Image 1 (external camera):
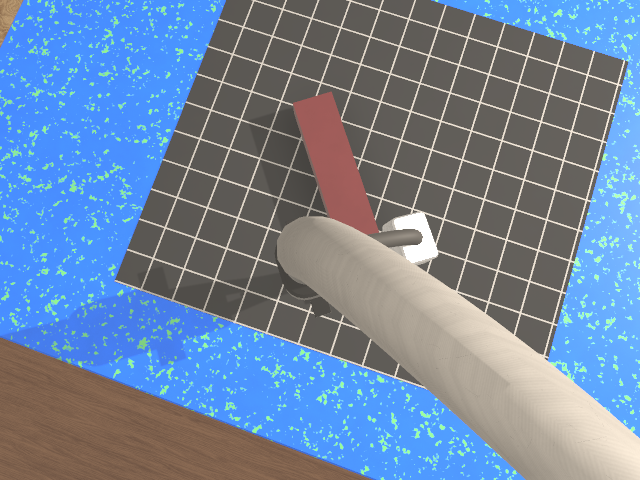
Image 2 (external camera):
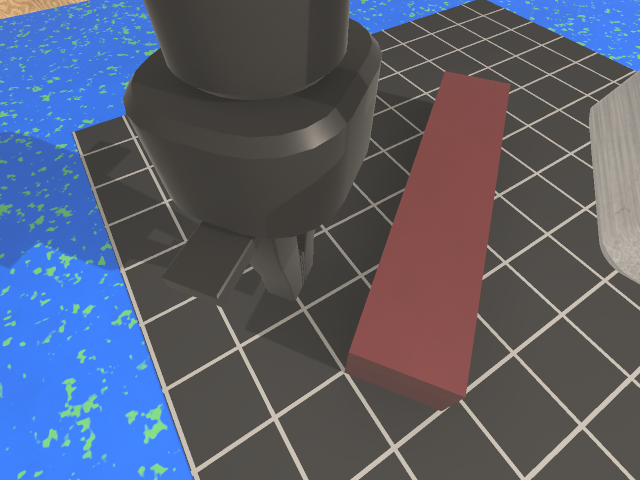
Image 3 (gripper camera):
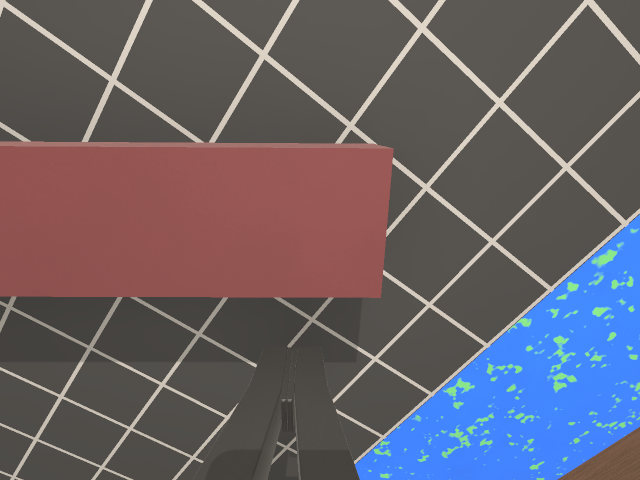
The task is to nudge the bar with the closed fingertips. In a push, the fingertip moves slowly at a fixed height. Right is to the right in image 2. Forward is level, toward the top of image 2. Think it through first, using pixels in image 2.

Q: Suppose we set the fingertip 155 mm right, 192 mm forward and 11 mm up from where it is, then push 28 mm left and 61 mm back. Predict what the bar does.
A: Center of mass: (443, 199)
Path: (499, 53) to (484, 99)
Looking along the push, its line passes 3 mm left of the center of mass.
That leaves almost no lever to turn it.
Answer: It slides along with almost no turn.
